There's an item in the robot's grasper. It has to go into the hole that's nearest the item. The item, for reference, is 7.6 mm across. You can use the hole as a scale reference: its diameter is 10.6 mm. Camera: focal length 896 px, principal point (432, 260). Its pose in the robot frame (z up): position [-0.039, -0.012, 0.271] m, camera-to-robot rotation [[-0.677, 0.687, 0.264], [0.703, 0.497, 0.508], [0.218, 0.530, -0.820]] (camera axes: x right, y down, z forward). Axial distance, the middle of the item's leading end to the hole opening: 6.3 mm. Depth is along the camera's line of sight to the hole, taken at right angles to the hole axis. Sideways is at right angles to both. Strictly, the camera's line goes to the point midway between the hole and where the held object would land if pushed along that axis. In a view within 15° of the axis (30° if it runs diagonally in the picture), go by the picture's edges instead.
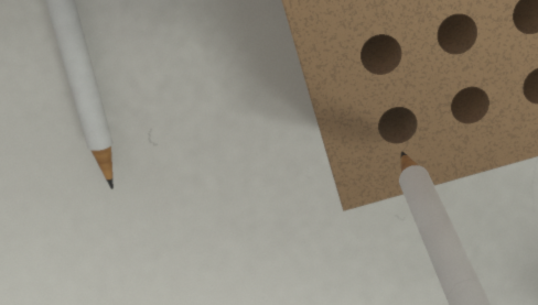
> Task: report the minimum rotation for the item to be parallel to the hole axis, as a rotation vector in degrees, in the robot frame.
[0, 0, 0]
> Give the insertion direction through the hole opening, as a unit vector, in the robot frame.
[0.00, 0.00, -1.00]
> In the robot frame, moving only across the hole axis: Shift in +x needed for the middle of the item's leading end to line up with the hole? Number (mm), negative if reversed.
-3.6
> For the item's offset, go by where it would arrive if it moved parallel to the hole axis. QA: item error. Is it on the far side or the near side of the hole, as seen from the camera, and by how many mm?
Far side, 4.6 mm
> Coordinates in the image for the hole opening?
(397, 125)
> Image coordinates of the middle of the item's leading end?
(402, 152)
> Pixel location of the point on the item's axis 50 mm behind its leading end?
(446, 252)
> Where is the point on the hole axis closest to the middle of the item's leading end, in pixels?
(402, 135)
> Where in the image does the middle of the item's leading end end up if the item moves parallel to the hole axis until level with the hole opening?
(397, 142)
